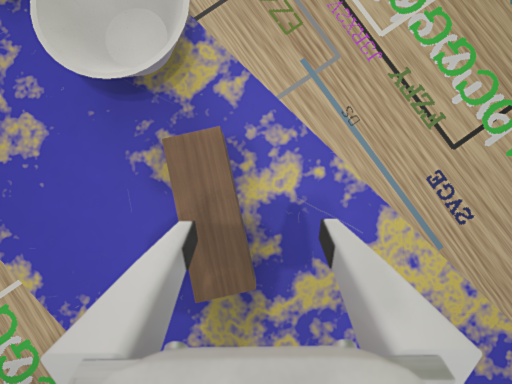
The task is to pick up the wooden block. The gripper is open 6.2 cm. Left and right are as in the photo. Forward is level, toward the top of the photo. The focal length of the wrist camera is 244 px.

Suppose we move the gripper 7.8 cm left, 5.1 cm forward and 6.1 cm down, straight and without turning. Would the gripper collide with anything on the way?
Yes
